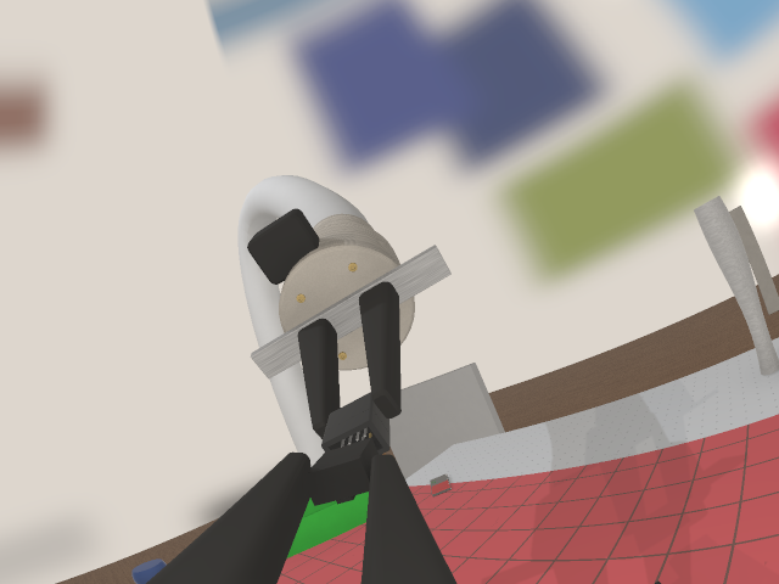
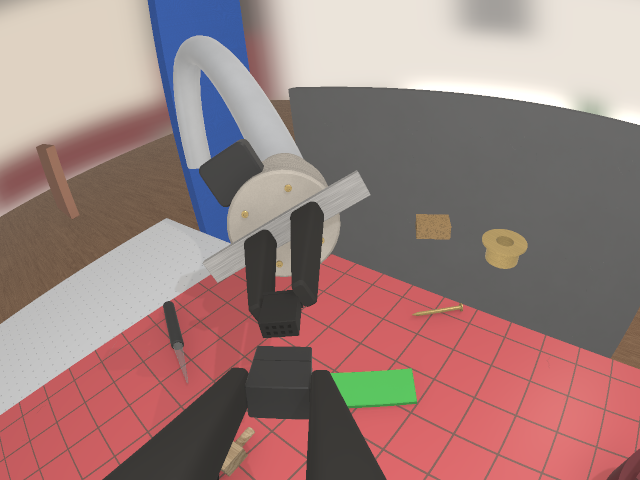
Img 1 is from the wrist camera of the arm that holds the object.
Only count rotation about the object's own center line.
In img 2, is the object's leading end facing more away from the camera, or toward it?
toward
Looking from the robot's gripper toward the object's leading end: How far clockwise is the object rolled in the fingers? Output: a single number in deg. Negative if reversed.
-21
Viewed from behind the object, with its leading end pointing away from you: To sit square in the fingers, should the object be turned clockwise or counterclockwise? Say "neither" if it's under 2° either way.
clockwise
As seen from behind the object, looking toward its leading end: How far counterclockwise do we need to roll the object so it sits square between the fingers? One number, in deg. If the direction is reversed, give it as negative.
-21
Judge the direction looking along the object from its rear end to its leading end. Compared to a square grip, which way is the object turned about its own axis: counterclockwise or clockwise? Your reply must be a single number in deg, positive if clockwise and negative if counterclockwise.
-21
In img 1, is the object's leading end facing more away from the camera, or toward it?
away
